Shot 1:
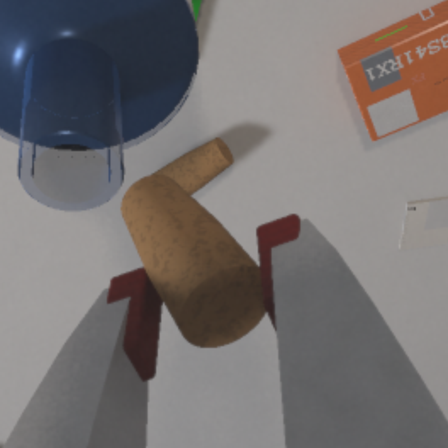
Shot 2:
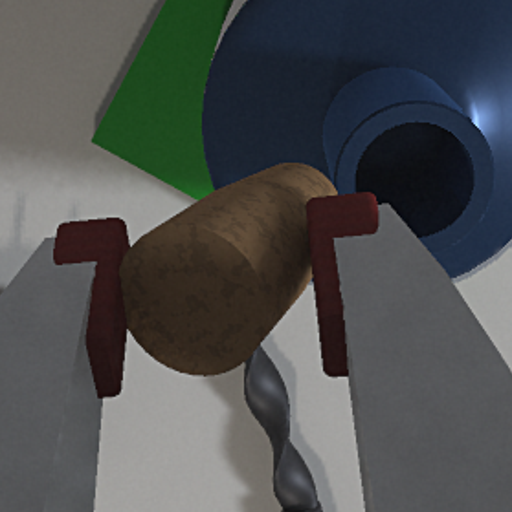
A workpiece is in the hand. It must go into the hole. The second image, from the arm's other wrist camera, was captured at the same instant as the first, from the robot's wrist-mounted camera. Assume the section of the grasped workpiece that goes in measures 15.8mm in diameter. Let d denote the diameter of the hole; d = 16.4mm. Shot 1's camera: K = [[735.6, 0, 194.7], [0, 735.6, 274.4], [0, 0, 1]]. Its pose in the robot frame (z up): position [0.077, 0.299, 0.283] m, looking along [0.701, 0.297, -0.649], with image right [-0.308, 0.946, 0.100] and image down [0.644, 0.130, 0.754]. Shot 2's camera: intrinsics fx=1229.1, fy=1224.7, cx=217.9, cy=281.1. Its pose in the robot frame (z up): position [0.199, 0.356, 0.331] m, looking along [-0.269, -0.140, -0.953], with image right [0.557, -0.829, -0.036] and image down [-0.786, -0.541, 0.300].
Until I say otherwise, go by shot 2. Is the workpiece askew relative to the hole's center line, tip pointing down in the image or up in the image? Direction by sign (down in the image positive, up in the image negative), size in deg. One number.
-4
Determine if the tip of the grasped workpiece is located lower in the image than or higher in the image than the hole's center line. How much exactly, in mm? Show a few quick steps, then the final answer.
Tip at (295, 209), hole at (414, 180)
Gap along the axis ≈ 15.3 mm
Pushed straight in, it lands at (292, 182)
Its miss has a component of 2.8 px down in the image
Scale that way ≈ 7.1 px/mm
Offset = 2.8 / 7.1 = 0.4 mm
So: Lower, 0.4 mm
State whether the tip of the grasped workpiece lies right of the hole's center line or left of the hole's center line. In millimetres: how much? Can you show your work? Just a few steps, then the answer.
Tip at (295, 209), hole at (414, 180)
Gap along the axis ≈ 15.3 mm
Pushed straight in, it lands at (292, 182)
Its miss has a component of 122.0 px left
Scale that way ≈ 7.3 px/mm
Offset = 122.0 / 7.3 = 16.7 mm
So: Left, 16.7 mm
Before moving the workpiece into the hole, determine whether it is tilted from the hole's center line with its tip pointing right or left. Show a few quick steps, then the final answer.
Tip at (295, 209)
30 mm back along its center line: (201, 291)
If it were straight, that would be at (302, 281)
The difference has a component of 100.4 px left
At about 9.65 px/mm, that's 100.4 / 9.65 = 10.4 mm
Its tail end leans asin(10.4 / 30) = 20° that way, so its tip points right
So: Right
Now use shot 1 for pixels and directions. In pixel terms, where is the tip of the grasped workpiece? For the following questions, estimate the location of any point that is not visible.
(151, 202)
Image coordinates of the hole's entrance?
(71, 174)
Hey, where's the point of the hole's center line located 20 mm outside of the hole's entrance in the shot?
(70, 244)
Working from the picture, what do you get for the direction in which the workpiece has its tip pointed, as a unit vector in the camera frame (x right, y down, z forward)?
[-0.41, -0.58, 0.70]
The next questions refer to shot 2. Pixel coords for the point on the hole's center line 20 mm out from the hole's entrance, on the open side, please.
(433, 217)
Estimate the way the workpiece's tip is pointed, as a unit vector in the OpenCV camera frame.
[0.38, -0.34, 0.86]
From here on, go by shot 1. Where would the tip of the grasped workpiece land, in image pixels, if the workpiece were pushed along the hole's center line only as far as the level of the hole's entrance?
(146, 151)
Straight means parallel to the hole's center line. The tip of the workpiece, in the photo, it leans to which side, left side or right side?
left
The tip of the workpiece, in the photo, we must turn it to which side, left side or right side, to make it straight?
right
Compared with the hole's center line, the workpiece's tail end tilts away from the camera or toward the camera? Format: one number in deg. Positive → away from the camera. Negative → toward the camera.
-11
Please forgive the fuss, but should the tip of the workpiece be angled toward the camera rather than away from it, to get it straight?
Yes
